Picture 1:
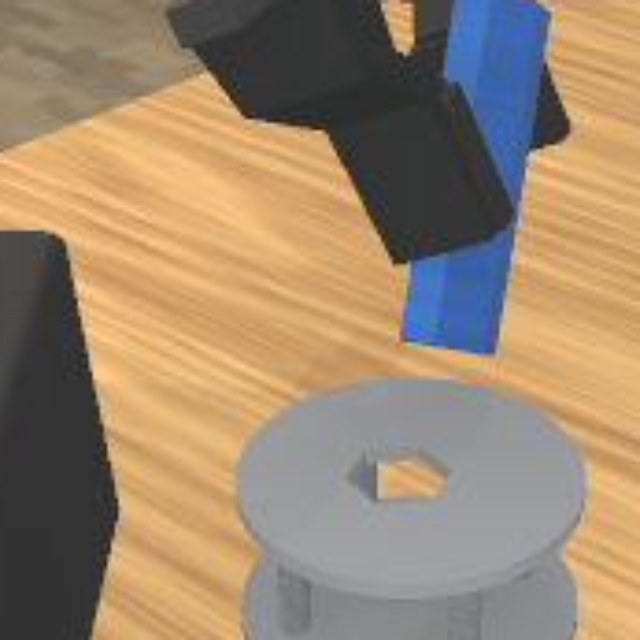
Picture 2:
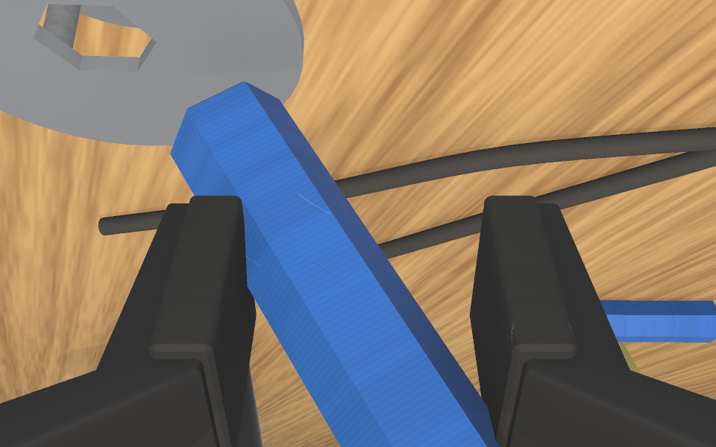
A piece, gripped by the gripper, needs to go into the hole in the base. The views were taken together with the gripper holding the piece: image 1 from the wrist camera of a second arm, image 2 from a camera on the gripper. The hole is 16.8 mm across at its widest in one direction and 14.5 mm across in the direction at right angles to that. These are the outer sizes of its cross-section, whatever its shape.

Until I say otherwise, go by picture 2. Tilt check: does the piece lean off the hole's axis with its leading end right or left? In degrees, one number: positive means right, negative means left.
-30
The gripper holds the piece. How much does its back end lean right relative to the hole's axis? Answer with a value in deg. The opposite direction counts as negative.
+30
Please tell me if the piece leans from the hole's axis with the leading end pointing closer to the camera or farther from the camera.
farther
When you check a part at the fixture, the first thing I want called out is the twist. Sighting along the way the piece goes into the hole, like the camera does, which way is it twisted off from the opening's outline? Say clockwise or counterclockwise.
counterclockwise
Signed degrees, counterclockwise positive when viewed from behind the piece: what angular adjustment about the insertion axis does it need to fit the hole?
-3
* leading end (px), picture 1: (447, 348)
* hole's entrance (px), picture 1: (398, 474)
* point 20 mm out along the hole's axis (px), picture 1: (398, 364)
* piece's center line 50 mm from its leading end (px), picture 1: (497, 40)
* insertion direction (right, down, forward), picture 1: [-0.03, 0.87, 0.49]
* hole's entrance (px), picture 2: (95, 40)
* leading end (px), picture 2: (224, 123)
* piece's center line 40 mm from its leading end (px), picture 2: (383, 377)
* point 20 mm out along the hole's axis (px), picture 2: (72, 167)
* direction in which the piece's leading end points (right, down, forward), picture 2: [-0.52, -0.77, 0.37]
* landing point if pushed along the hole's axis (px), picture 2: (231, 47)
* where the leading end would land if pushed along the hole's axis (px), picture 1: (446, 413)
